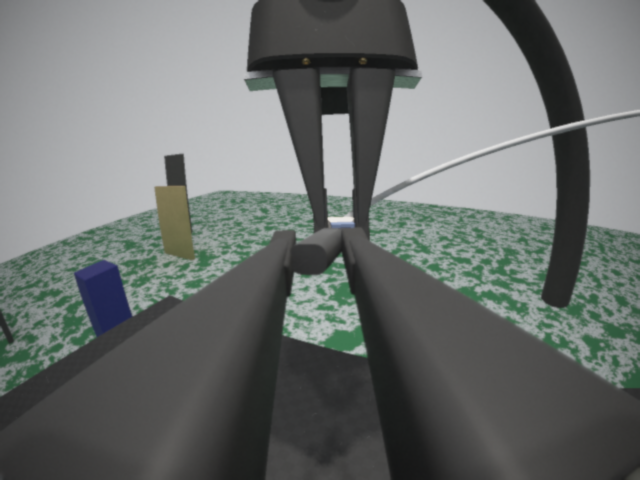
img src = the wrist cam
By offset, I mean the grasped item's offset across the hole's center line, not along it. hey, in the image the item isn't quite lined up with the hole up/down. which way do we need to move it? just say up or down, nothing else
down
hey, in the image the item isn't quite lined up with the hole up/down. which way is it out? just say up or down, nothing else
up
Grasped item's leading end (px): x=336, y=236
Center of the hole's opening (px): x=343, y=234
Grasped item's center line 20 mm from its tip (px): x=327, y=243
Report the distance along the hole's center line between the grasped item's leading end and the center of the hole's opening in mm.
Hard to tell when looking along the axis: about 13 to 30 mm. A look from the side would help.
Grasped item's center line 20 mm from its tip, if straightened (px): x=339, y=243
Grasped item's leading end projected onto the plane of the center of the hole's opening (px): x=333, y=229
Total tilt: 14.1°
